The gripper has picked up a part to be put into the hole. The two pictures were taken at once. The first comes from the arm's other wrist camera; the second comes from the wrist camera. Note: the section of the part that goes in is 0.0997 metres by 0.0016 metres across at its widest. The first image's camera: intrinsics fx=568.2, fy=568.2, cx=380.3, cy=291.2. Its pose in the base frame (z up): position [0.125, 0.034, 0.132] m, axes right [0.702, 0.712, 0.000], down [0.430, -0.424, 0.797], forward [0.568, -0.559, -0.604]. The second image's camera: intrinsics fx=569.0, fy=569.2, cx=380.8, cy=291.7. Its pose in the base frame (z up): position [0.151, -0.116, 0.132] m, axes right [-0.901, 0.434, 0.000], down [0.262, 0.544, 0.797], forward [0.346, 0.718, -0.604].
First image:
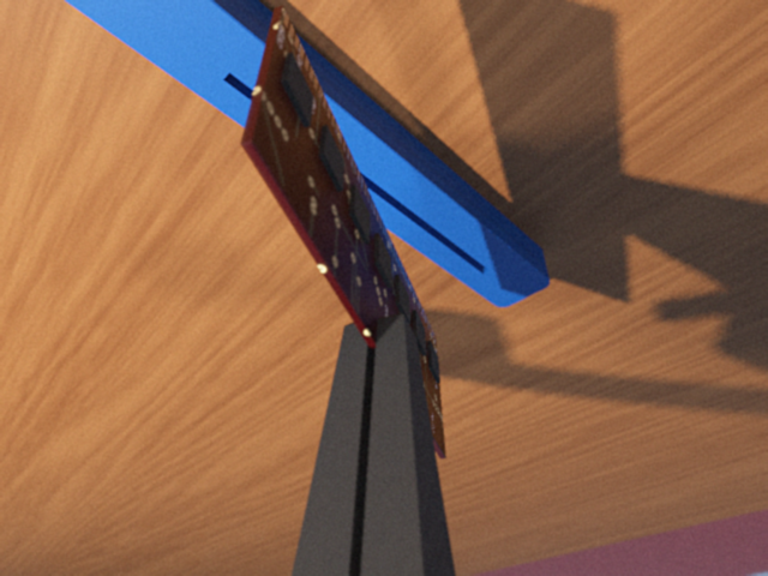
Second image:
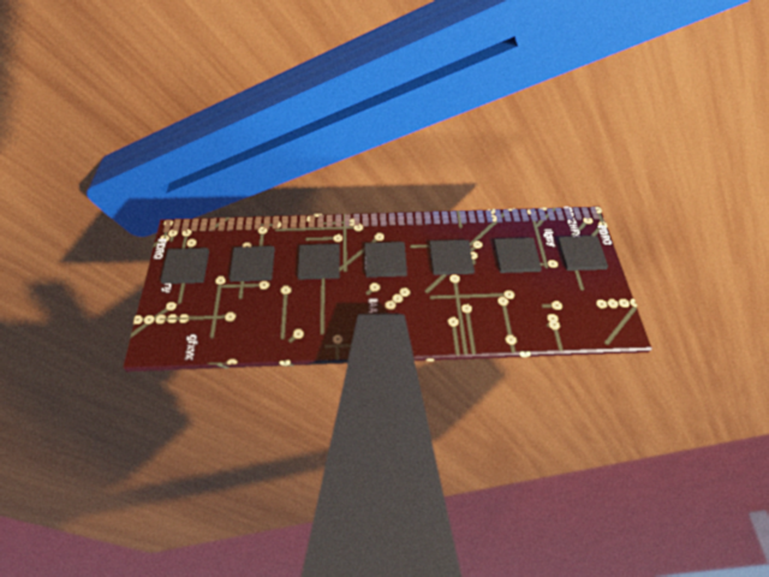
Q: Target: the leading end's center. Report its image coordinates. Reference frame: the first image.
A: (377, 216)
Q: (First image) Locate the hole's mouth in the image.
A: (379, 191)
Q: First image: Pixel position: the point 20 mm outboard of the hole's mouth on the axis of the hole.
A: (379, 245)
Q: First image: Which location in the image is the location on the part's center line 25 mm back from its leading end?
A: (377, 301)
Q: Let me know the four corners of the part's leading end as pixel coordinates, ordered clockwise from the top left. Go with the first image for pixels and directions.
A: (281, 22), (290, 19), (433, 330), (428, 331)
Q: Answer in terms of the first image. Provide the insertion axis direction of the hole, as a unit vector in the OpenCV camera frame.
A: [0.00, -0.80, 0.60]
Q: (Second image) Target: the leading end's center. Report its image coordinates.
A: (382, 214)
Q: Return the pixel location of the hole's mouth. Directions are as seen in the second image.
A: (317, 124)
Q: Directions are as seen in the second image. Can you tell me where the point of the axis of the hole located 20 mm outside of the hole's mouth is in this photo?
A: (311, 179)
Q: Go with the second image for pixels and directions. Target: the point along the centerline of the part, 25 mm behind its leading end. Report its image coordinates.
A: (387, 304)
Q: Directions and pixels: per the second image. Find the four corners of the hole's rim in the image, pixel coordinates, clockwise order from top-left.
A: (163, 185), (507, 38), (511, 49), (170, 191)
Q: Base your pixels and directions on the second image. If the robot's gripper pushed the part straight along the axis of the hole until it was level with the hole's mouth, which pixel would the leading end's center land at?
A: (381, 141)
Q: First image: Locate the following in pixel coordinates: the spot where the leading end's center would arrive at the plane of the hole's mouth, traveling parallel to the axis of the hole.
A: (377, 143)
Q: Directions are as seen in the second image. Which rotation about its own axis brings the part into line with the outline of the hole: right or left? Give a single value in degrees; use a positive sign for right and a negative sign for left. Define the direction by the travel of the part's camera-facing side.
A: -25.7
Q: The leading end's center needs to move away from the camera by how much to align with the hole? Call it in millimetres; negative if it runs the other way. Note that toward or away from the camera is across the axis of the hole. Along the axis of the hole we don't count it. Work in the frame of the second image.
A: -4
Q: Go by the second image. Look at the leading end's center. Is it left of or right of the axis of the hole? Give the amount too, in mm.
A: Right, 16 mm
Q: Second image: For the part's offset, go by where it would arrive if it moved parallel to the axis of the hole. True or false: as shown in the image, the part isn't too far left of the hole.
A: True
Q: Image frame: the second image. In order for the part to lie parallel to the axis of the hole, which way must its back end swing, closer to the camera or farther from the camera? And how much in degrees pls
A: Closer, 1.1°
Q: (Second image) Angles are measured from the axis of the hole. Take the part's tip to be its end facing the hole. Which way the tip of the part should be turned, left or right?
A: It should be turned to the right.
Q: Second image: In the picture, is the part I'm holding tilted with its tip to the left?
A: Yes
